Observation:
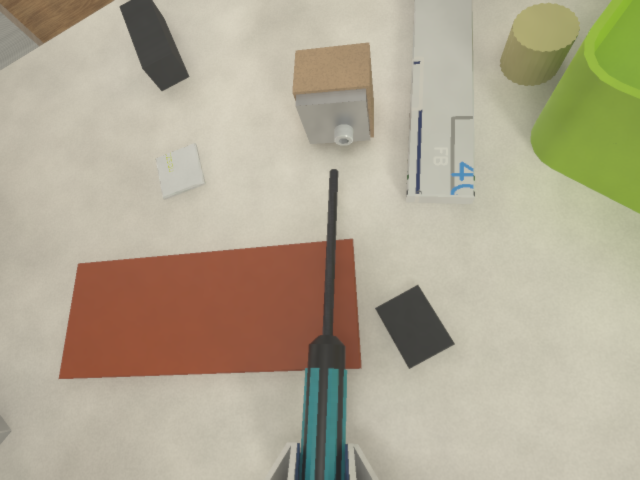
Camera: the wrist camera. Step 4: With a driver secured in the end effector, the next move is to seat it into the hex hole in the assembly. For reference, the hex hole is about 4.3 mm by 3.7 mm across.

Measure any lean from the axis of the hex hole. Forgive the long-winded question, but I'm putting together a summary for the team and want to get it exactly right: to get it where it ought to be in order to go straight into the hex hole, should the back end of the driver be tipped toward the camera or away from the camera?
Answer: Away
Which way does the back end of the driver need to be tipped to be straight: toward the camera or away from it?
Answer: The back end needs to be tipped away from the camera.
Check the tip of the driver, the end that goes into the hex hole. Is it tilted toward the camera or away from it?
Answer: Away from it
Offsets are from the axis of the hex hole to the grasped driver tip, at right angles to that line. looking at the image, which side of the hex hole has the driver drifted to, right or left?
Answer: left
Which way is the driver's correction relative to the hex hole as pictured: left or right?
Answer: Right
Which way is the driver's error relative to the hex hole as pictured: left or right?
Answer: Left
